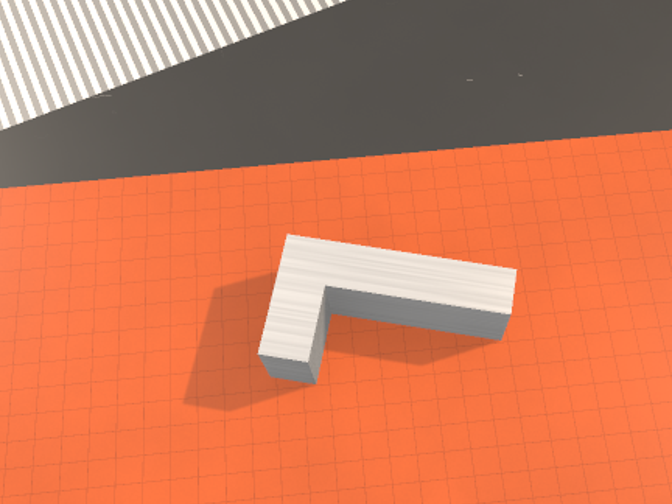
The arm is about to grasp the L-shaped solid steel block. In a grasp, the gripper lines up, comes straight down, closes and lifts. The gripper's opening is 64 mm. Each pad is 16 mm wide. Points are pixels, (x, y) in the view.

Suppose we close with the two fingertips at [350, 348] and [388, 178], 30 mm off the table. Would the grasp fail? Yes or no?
Yes
